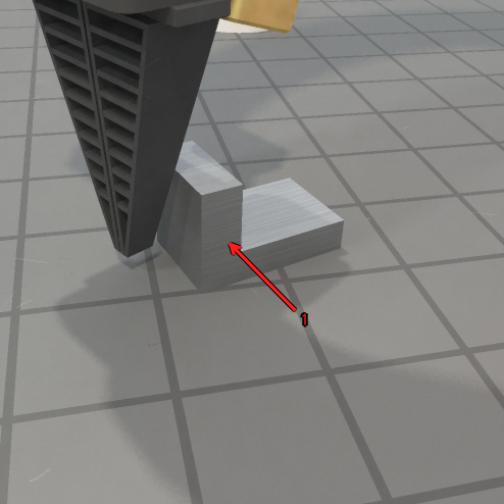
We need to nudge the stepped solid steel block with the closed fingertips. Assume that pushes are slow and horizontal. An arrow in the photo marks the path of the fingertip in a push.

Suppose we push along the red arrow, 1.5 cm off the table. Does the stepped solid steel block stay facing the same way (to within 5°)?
No.
